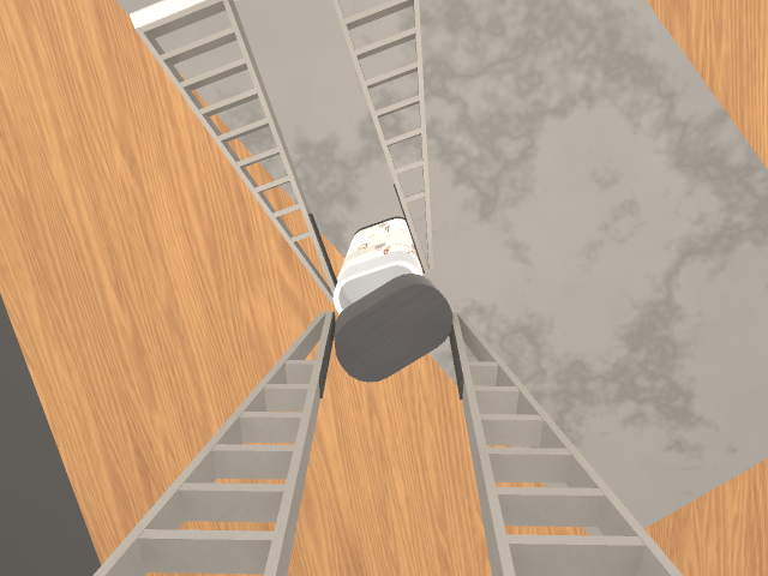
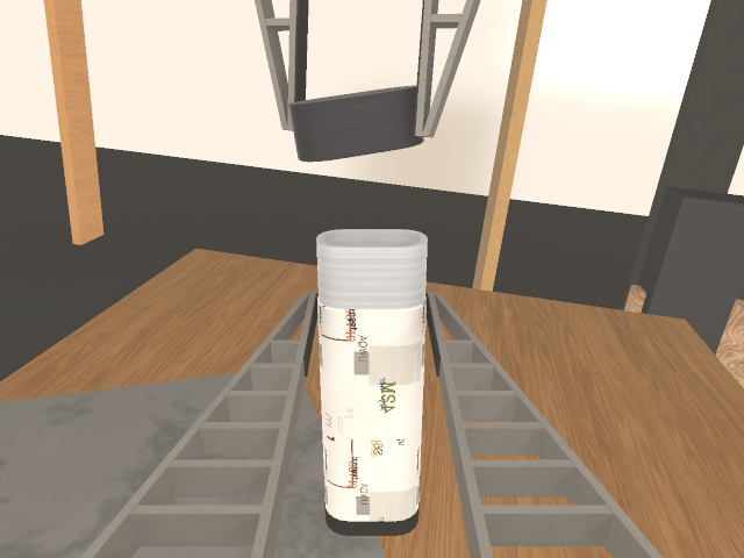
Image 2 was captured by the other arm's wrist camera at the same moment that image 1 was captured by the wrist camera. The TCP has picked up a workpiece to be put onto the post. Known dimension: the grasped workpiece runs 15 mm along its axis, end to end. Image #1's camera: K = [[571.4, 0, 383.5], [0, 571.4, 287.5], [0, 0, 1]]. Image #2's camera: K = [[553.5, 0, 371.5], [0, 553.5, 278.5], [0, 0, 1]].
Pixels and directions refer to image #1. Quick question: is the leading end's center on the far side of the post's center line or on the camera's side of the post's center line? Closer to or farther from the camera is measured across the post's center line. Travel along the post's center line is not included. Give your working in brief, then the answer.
Image #1: leading end at (388, 319), post at (378, 293)
Image #2: leading end at (361, 149), post at (372, 237)
Let g be the gap along the axis, d the offset away from image #1's camera, and s the offset to the right in image #1
s ≈ 3.8 mm
In image #1 it looks 7.9 mm out along the axis: 0.27 g + 0.96 d - 0.03 s = 7.9
In image #2 it looks 24.7 mm out along the axis: 0.95 g + 0.28 d + 0.12 s = 24.7
Solving: g = 25.1 mm, d = 1.3 mm
Answer: Far side
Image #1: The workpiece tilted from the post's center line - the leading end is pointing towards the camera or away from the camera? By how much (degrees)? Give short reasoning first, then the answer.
Leading end at (388, 319)
10 mm back along its center line: (392, 328)
If it were straight, that would be at (388, 330)
The difference has a component of 1.3 px towards the camera
At about 3.2 px/mm, that's 1.3 / 3.2 = 0.4 mm
Its back end leans asin(0.4 / 10) = 2° that way, so its leading end points away from the camera
Answer: 2° away
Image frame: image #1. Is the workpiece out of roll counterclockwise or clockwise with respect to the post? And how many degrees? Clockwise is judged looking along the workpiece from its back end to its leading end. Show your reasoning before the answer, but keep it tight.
Across its leading end, its midline runs from (339, 348) to (437, 289)
Matched to the post, that would run from (334, 339) to (441, 299)
So it's rolled about 11° counterclockwise
Answer: 11° counterclockwise
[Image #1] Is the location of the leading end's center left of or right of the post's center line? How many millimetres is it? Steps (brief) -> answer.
Leading end at (388, 319), post at (378, 293)
Gap along the axis ≈ 25.1 mm
Pushed straight on, it lands at (388, 297)
Its miss has a component of 10.8 px right
Scale that way ≈ 2.82 px/mm
Offset = 10.8 / 2.82 = 3.8 mm
Answer: 3.8 mm right
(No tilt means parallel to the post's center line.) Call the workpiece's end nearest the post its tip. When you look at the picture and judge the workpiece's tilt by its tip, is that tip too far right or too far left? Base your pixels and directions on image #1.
The tip is too far left.
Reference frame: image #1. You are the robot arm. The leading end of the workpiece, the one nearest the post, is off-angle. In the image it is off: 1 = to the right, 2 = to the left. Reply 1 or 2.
2
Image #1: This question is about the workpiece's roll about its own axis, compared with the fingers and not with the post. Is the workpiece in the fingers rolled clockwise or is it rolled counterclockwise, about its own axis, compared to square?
Counterclockwise
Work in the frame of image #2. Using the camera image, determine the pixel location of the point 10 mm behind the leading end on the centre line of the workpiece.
(356, 113)
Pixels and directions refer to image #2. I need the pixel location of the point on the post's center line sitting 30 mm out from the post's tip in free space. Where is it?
(371, 133)
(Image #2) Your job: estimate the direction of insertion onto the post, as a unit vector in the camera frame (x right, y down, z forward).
[0.00, 0.93, 0.37]
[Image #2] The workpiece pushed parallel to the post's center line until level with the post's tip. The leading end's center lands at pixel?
(361, 235)
